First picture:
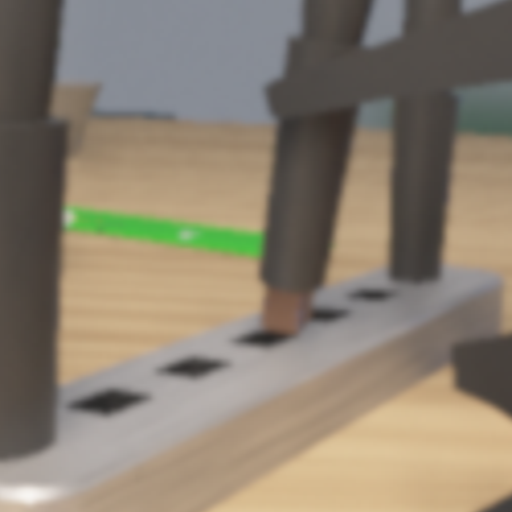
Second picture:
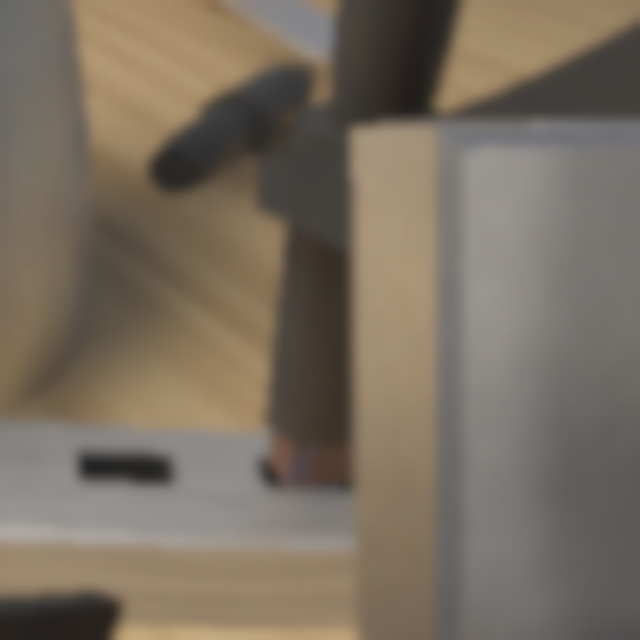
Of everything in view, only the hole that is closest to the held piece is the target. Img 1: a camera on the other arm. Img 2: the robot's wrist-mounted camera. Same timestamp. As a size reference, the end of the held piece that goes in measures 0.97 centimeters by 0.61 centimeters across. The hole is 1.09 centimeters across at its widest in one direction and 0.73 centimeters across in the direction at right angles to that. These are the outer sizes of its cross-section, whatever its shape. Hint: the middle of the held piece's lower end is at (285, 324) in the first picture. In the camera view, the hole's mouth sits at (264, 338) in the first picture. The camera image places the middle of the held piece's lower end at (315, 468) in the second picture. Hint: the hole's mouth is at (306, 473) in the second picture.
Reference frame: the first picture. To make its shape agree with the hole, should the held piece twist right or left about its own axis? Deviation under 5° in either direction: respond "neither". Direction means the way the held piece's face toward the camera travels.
left

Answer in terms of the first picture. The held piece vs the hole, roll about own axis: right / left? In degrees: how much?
right, 15°

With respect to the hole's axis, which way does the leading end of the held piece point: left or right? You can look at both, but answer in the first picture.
left

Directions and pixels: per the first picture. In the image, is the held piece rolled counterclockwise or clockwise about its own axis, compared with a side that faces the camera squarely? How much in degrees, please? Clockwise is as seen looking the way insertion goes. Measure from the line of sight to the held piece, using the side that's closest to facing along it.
Can't tell exactly from this view: somewhere between 25° clockwise and 5° counterclockwise. A closer look or another angle would help.

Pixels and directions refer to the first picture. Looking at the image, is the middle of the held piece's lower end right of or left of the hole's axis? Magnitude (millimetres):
right, 3.1 mm

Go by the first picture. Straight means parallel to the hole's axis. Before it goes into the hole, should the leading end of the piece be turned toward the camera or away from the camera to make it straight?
toward
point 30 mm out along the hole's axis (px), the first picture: (272, 136)
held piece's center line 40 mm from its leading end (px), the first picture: (328, 54)
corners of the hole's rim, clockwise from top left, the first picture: (225, 342), (260, 328), (302, 335), (268, 349)
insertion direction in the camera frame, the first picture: [-0.08, 0.98, 0.21]
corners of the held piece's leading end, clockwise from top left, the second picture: (266, 458), (342, 447), (364, 478), (287, 489)
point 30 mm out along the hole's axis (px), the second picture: (343, 225)
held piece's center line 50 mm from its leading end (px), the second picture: (392, 42)
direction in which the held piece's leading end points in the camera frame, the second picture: [-0.13, 0.91, 0.40]
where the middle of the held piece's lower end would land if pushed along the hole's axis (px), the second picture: (312, 489)
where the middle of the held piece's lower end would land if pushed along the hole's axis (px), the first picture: (284, 341)

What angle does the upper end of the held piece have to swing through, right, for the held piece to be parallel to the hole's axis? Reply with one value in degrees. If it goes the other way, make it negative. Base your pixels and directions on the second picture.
-1
